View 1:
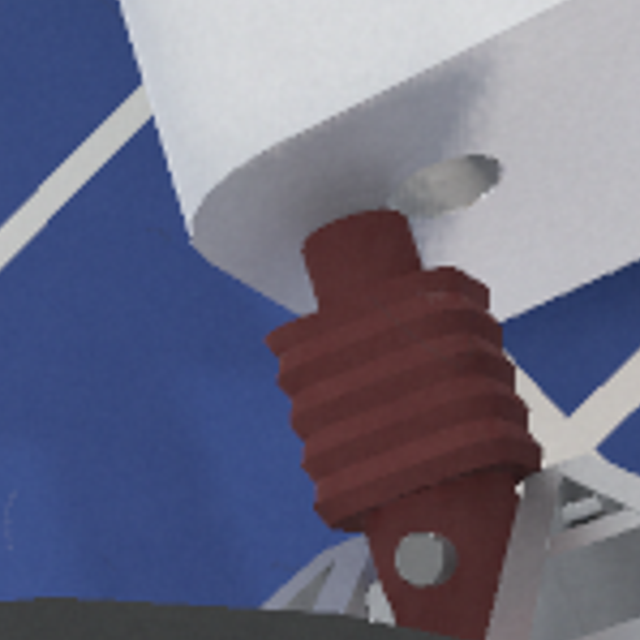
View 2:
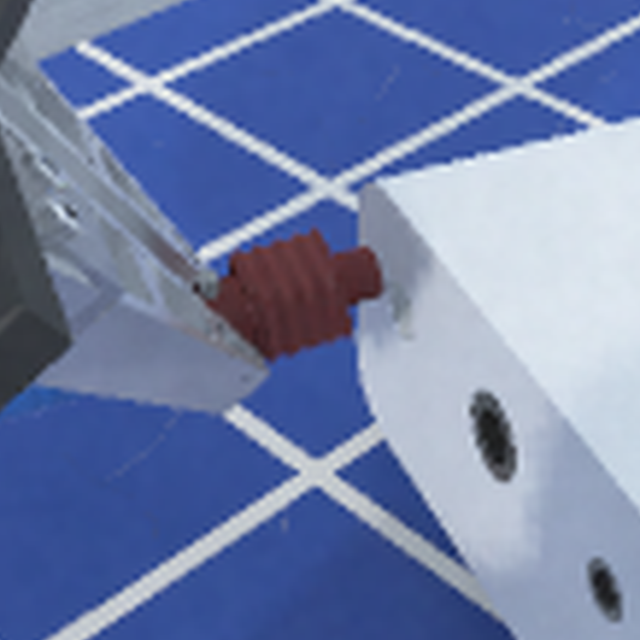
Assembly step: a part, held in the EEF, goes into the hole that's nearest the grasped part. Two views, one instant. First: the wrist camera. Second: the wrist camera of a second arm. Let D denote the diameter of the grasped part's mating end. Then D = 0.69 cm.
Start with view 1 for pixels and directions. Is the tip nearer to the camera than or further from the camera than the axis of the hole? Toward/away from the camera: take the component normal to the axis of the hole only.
nearer
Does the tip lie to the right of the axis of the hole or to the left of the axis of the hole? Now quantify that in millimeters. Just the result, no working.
left, 6 mm
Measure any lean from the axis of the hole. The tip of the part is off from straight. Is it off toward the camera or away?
toward
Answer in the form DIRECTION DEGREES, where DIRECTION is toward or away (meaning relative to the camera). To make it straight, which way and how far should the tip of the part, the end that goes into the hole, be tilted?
away 6
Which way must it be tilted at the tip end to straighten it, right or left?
left
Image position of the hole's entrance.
[446, 188]
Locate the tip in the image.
[353, 232]
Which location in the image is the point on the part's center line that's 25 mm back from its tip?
[475, 619]
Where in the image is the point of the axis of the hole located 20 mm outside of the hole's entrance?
[552, 476]
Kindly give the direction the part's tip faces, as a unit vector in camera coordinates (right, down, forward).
[-0.30, -0.92, 0.26]
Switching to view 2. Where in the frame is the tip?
[374, 270]
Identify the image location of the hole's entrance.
[402, 311]
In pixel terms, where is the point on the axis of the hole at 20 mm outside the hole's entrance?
[254, 350]
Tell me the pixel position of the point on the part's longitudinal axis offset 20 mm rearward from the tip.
[226, 315]
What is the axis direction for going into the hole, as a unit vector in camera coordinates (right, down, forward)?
[0.92, -0.27, 0.27]
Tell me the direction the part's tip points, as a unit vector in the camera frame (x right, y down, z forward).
[0.94, -0.30, 0.17]
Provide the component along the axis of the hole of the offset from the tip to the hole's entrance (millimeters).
1 mm
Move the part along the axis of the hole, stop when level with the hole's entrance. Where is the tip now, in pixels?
[384, 268]
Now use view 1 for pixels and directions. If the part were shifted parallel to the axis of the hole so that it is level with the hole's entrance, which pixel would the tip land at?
[347, 213]
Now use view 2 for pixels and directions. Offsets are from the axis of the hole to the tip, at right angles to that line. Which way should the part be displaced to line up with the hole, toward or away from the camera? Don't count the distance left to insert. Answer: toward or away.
toward
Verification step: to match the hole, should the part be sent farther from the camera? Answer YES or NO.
NO
